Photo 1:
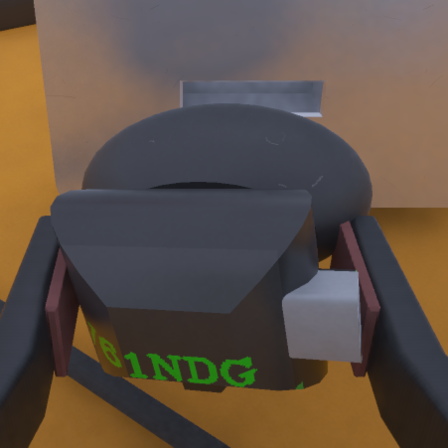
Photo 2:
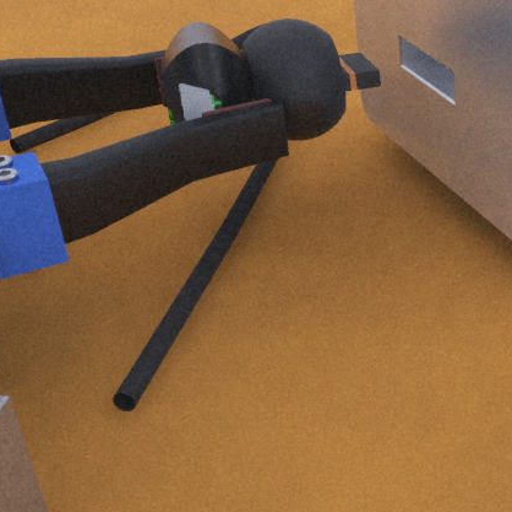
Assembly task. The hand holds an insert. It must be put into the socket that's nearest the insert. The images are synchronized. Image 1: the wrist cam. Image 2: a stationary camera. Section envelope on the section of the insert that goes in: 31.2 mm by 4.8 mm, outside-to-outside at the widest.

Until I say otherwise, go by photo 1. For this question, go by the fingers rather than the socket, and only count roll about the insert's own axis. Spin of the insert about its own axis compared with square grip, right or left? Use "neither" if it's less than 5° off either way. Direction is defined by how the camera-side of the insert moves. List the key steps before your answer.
Across its tip, its midline runs from (176, 128) to (302, 124)
Square in the fingers, that would run from (175, 119) to (302, 134)
So it's rolled about 10° left
=> Left

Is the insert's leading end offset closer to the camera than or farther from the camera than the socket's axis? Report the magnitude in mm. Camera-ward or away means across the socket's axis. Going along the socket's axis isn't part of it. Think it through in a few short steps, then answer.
Photo 1: tip at (237, 126), socket at (252, 98)
Photo 2: tip at (370, 68), socket at (425, 68)
Let g be the gap along the axis, d the offset away from photo 1's camera, and s the offset to the right in photo 1
s ≈ -4.7 mm
In photo 1 it looks 5.7 mm out along the axis: 0.5 g + 0.87 d + 0.03 s = 5.7
In photo 2 it looks 16.5 mm out along the axis: 0.91 g + 0.09 d - 0.41 s = 16.5
Solving: g = 16.3 mm, d = -2.6 mm
=> Closer, 2.6 mm

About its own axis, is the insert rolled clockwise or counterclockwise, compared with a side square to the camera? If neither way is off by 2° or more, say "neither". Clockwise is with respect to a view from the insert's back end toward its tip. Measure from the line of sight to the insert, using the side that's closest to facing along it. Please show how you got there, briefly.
Across its tip, its midline runs from (176, 128) to (302, 124)
Square to the camera, that would run from (176, 109) to (300, 144)
So it's rolled about 21° counterclockwise
=> Counterclockwise

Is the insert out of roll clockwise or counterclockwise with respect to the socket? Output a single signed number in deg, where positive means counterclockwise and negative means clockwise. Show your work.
Across its tip, its midline runs from (176, 128) to (302, 124)
Matched to the socket, that would run from (175, 119) to (302, 134)
So it's rolled about 10° counterclockwise
=> 10

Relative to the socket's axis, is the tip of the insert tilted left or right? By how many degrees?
Right, 13°

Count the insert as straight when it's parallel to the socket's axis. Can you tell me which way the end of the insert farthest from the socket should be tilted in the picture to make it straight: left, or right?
Right

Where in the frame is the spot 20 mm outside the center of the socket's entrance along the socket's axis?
(261, 141)

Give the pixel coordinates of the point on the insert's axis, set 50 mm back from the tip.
(192, 289)

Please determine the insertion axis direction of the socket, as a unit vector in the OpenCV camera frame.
[0.00, -0.48, 0.88]

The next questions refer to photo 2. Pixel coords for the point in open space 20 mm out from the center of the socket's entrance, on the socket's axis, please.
(367, 81)

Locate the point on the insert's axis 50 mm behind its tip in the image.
(205, 91)

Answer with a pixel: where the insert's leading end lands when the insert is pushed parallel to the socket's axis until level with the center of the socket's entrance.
(417, 58)

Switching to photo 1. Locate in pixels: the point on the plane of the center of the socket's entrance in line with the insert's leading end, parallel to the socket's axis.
(232, 93)
